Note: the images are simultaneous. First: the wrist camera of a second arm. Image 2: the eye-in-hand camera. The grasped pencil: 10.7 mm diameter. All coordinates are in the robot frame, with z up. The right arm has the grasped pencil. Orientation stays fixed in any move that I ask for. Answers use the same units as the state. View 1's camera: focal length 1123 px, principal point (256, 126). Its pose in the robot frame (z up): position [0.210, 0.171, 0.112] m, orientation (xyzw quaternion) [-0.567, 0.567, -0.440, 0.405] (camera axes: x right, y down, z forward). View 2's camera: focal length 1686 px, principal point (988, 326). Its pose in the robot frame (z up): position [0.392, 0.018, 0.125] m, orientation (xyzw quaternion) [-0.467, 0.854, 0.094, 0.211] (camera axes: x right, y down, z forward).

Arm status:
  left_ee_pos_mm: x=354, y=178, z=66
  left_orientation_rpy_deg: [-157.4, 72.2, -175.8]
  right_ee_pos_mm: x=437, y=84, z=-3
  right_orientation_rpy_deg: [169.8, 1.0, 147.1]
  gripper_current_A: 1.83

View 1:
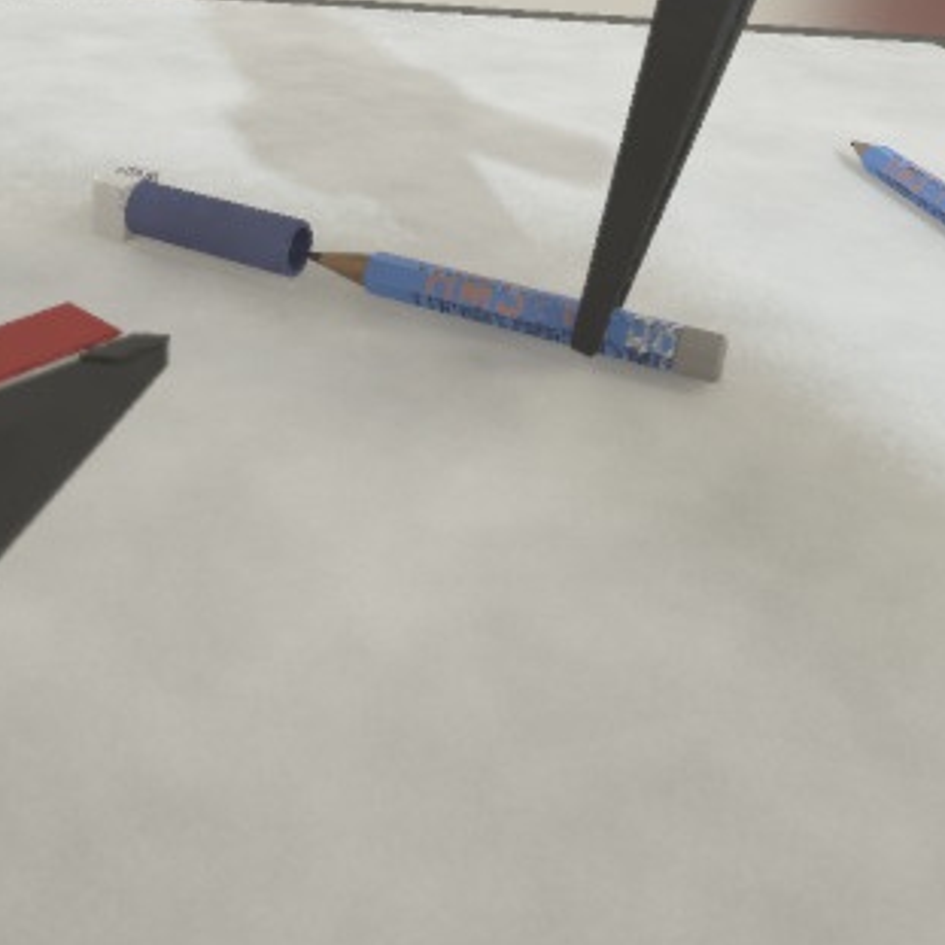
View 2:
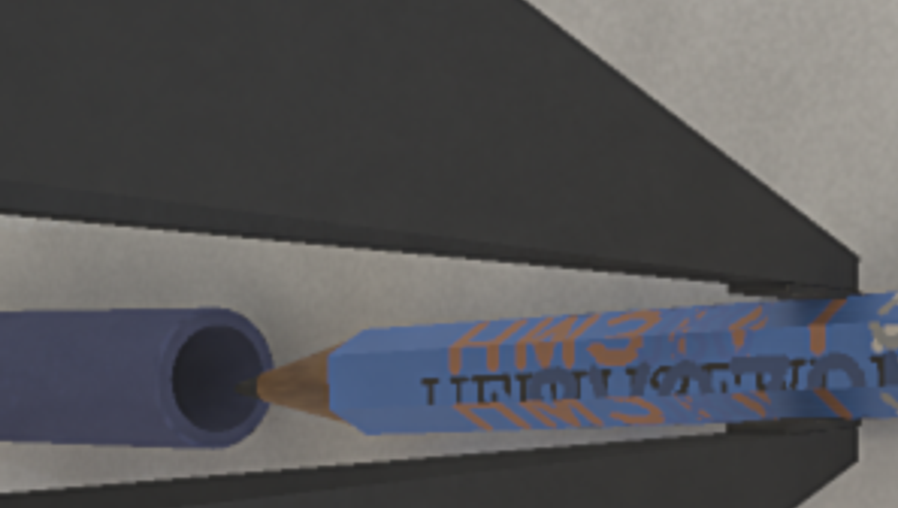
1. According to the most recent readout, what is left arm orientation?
[-157.4, 72.2, -175.8]
